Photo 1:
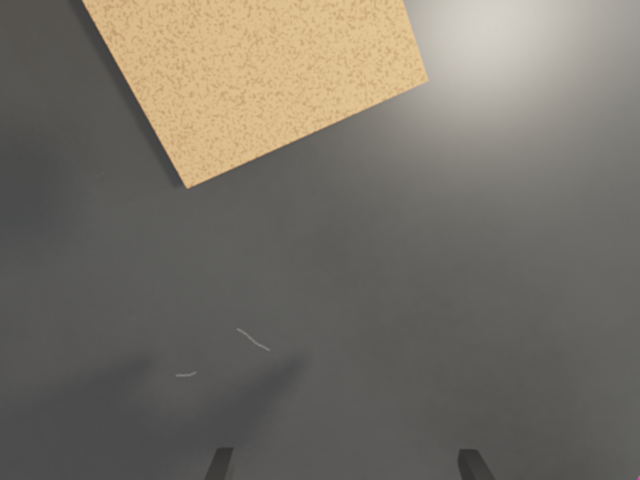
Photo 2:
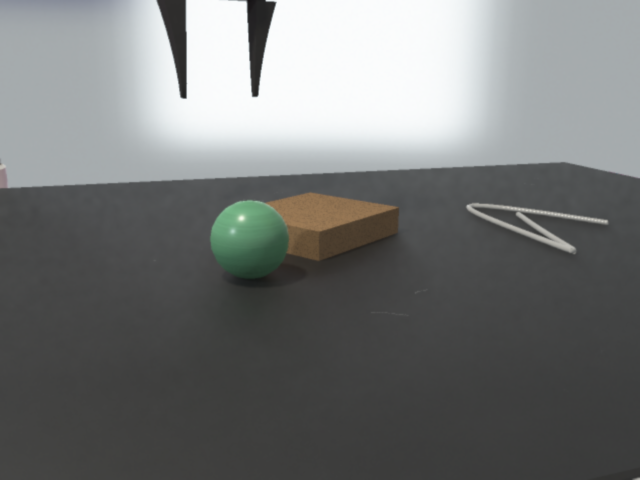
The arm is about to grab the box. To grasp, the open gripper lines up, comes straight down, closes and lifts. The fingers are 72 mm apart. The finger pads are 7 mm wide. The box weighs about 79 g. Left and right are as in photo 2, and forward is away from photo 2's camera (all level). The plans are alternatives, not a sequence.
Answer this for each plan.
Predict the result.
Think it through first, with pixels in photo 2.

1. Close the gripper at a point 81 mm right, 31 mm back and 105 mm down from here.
Open fingertips: (265, 208) and (328, 202)
Their height above the table: 13 mm
Way in: clear.
The fingers overlap it by 12 mm from their tips.
They only catch its edge, so the first finger pushes it aside.
Answer: A finger catches its edge, and pushes it aside.

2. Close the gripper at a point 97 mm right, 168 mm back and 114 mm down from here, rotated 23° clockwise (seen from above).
Open fingertips: (267, 250) and (354, 249)
Their height above the table: 4 mm
Way in: clear.
The fingers overlap it by 20 mm from their tips.
They meet a corner or a slope.
That's too steep for friction to hold.
Answer: It slips out as the fingers close.
